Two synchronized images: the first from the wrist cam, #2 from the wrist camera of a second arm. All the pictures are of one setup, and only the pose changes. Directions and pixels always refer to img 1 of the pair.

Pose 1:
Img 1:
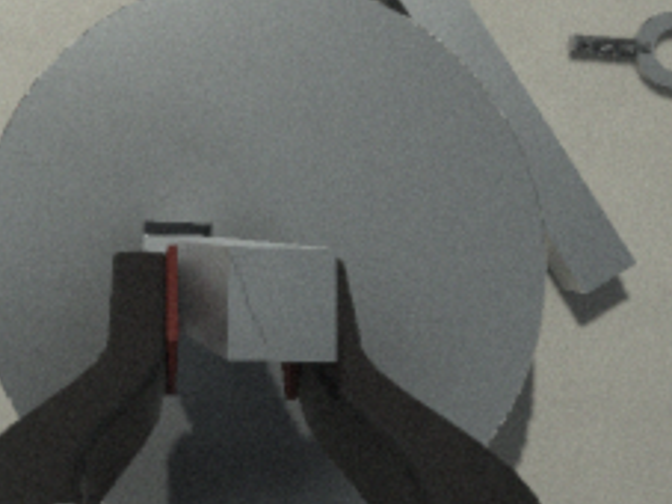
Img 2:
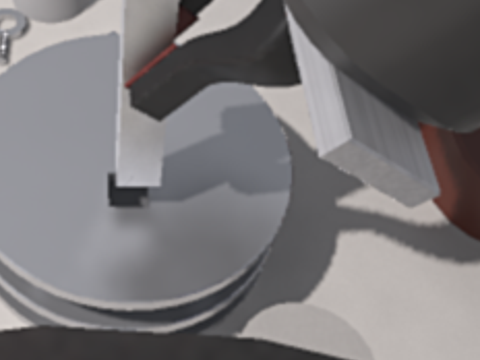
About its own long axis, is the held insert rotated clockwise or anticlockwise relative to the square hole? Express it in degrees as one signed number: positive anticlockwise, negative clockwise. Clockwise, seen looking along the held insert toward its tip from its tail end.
0.5
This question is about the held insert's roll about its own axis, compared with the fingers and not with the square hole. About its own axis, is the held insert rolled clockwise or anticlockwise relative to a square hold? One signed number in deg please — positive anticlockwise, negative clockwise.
0.1
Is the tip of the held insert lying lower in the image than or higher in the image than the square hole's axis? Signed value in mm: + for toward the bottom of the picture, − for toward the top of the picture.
2
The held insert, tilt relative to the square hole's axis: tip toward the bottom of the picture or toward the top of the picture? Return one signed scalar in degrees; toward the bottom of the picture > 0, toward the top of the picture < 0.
1.3
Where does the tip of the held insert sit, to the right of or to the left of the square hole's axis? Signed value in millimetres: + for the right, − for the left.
0
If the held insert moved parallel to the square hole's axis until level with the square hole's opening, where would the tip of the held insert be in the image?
[176, 267]

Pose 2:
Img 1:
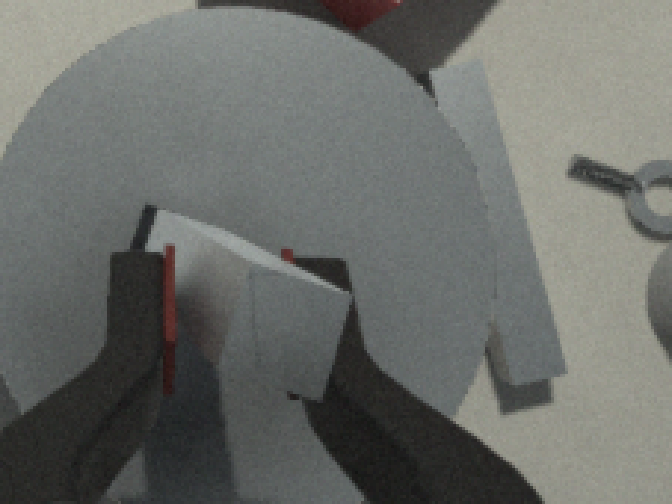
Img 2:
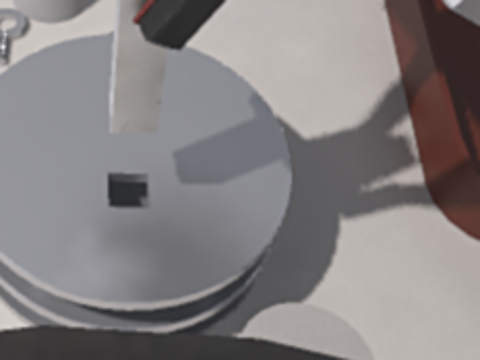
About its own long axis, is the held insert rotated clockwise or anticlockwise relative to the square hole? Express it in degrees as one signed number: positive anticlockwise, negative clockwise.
0.8
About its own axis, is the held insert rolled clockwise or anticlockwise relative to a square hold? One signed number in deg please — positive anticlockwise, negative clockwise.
-16.8
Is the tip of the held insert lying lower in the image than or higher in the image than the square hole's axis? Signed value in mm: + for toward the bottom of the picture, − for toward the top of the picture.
0
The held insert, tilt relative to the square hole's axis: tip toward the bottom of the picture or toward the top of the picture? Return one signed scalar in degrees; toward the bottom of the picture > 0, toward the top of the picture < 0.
-2.6
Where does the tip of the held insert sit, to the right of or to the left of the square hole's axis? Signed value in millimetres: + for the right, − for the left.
2
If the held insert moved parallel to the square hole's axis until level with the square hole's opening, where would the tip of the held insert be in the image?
[175, 240]

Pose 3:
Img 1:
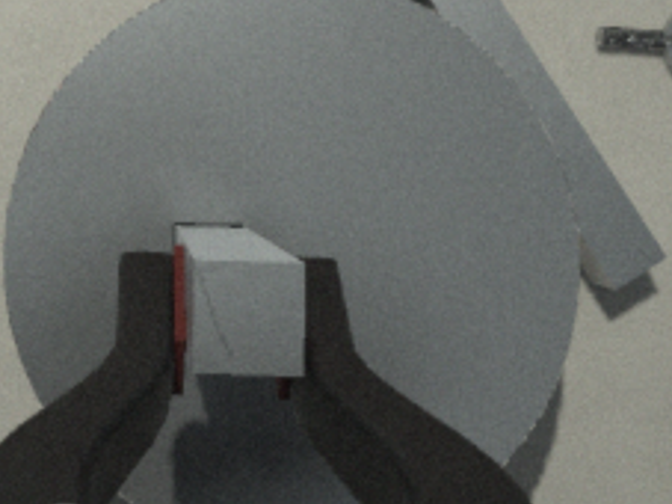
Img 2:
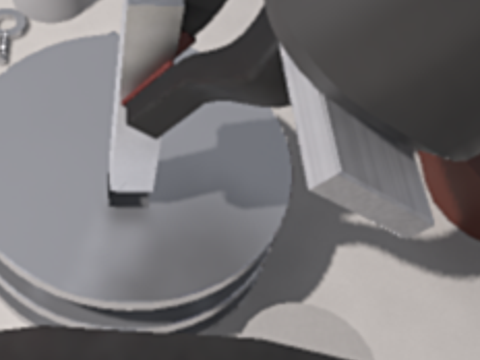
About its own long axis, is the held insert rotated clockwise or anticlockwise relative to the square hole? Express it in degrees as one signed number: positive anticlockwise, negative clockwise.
0.0
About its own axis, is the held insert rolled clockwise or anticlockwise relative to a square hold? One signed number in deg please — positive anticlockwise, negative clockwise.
0.0
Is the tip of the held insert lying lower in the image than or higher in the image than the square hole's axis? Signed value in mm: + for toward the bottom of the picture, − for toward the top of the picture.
0
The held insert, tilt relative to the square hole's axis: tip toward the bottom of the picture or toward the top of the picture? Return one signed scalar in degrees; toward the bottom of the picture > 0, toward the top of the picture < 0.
0.0
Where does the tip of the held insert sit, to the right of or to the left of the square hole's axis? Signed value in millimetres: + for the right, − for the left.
0
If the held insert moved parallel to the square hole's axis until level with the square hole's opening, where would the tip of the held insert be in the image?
[207, 258]
